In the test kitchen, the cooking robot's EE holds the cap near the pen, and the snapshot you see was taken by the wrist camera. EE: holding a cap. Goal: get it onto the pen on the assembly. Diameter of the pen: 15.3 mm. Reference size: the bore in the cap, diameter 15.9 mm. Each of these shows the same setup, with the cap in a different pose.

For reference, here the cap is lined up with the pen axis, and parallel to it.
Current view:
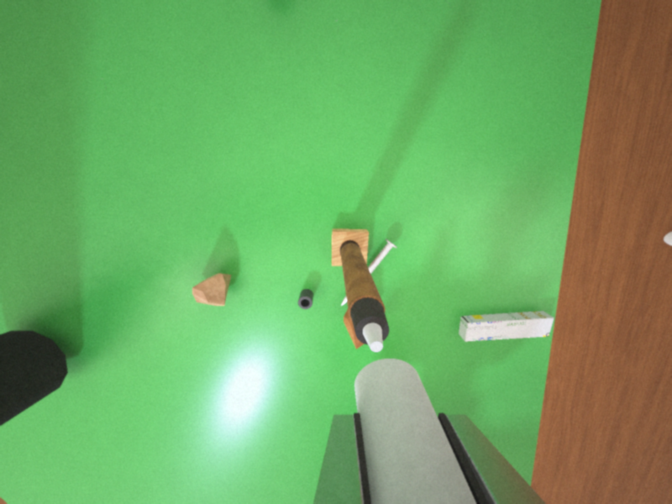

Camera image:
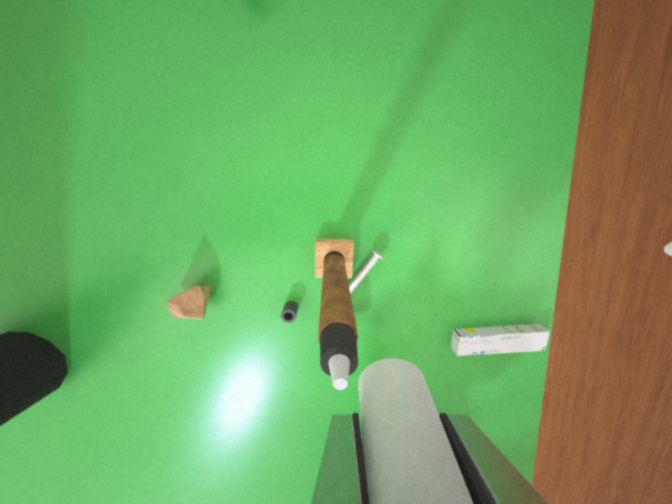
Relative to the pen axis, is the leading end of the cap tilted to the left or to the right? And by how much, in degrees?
Right, 4°
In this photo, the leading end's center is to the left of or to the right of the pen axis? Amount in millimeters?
Right, 15 mm
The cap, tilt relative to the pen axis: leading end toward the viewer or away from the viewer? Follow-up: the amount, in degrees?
Toward, 1°
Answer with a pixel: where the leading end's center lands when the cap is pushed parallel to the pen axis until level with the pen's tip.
x=387, y=373

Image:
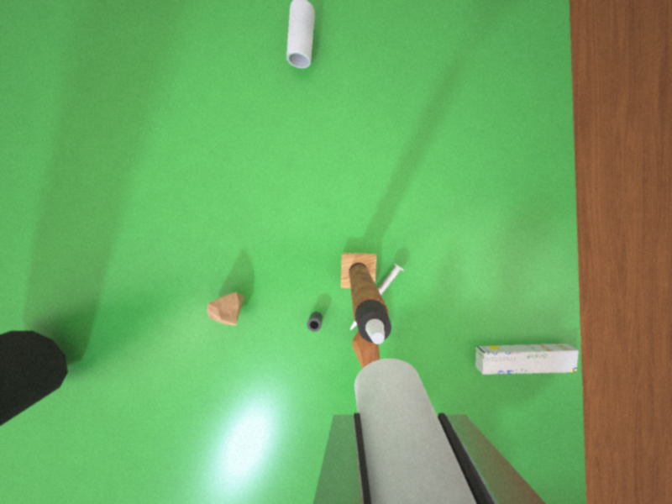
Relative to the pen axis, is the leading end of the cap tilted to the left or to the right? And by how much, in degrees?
0°
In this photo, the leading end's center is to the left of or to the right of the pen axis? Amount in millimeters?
Left, 1 mm
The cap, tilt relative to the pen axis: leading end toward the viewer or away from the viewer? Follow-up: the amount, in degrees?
Toward, 11°
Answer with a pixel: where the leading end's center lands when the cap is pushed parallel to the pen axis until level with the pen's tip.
x=377, y=349

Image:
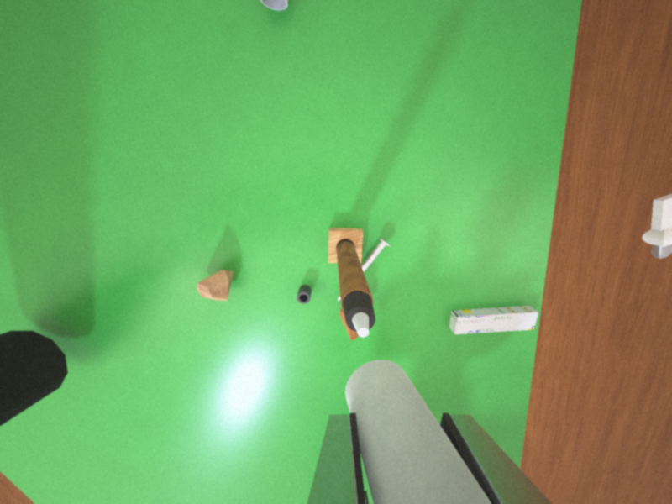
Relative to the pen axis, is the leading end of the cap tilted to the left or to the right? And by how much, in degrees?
Left, 9°
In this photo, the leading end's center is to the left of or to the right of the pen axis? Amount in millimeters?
Right, 1 mm
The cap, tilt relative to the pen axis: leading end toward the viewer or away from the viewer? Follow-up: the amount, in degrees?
Away, 5°
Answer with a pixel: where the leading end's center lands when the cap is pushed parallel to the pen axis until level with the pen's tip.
x=363, y=328

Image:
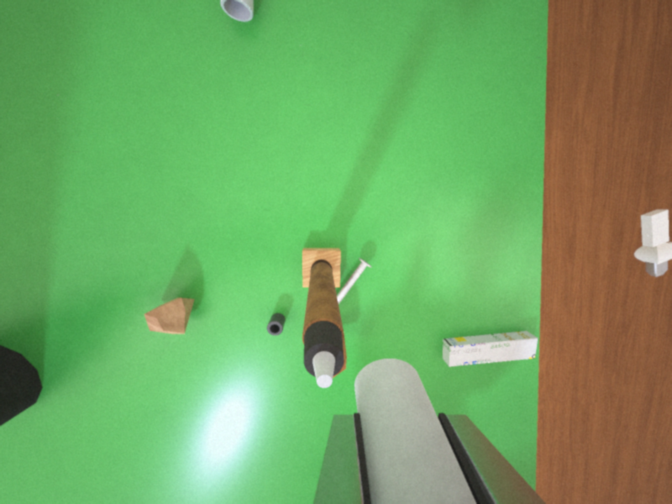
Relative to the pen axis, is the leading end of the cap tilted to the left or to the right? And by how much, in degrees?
Right, 4°
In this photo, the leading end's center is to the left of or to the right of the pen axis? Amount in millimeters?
Right, 18 mm
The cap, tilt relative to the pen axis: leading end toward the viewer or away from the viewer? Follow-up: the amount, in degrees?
Toward, 5°
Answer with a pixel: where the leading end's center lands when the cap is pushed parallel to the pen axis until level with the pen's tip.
x=385, y=380
